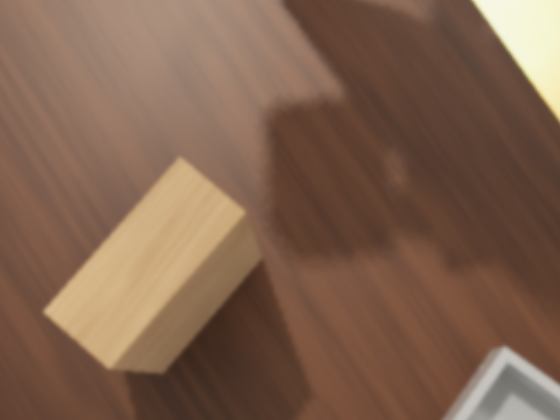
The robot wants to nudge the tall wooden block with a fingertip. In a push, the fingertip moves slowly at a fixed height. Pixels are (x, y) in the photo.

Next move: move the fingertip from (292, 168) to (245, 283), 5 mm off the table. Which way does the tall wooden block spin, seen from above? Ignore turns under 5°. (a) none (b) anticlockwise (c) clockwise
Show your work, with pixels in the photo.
In the photo, it goes mostly down.
The center of mass is at (170, 280). Projected to the push's height, it's at (186, 293).
The push's line passes right of the center of mass.
Pushing down, right of the center of mass, turns it clockwise.
Answer: c
